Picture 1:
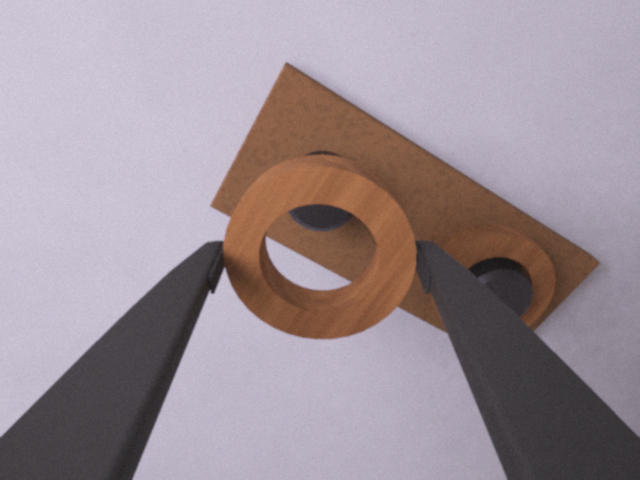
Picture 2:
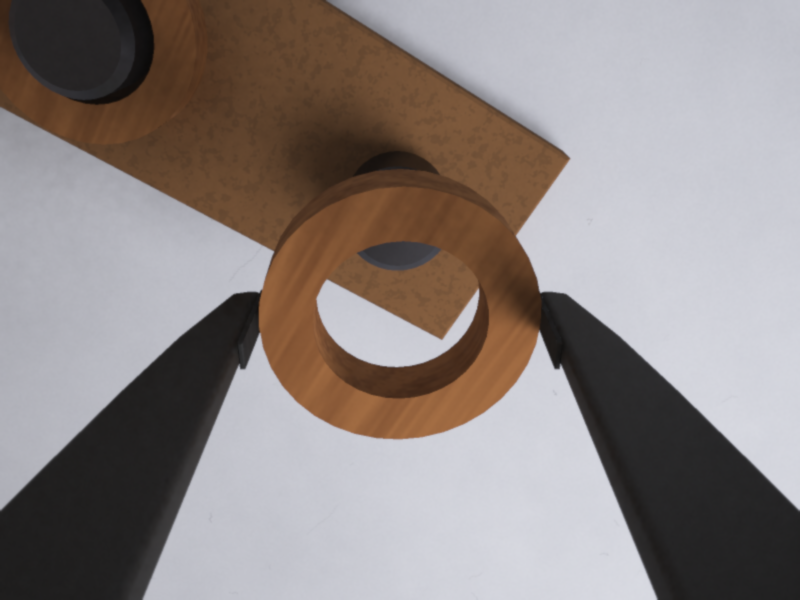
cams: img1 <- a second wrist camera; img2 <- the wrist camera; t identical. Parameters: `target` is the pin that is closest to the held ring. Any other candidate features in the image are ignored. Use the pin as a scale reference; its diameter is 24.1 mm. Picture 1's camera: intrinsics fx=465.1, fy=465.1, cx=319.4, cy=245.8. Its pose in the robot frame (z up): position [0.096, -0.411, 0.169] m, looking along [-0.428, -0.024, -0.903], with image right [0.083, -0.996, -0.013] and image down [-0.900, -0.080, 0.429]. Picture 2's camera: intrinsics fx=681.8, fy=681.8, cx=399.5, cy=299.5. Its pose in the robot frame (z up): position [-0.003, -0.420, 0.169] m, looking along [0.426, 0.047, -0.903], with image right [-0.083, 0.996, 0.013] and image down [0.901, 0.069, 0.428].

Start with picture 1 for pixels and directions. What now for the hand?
Swing the held ring's rear end 2 deg to the right, pivoting on its leading end. Then guide it straight on.
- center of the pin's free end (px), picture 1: (321, 199)
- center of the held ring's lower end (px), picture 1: (321, 242)
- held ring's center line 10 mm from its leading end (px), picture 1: (318, 260)
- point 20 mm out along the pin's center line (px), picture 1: (320, 223)
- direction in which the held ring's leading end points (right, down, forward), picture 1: [0.05, -0.43, 0.90]
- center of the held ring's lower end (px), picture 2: (398, 296)
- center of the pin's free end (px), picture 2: (397, 223)
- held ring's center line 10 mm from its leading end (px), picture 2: (401, 323)
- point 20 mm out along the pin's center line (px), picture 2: (398, 257)
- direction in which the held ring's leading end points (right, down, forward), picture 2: [-0.05, -0.43, 0.90]
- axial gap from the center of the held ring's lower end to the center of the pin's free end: 34.9 mm
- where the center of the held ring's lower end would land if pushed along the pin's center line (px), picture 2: (396, 228)
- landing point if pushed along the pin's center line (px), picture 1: (322, 196)
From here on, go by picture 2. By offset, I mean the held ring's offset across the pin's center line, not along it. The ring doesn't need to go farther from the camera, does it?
No, it doesn't.
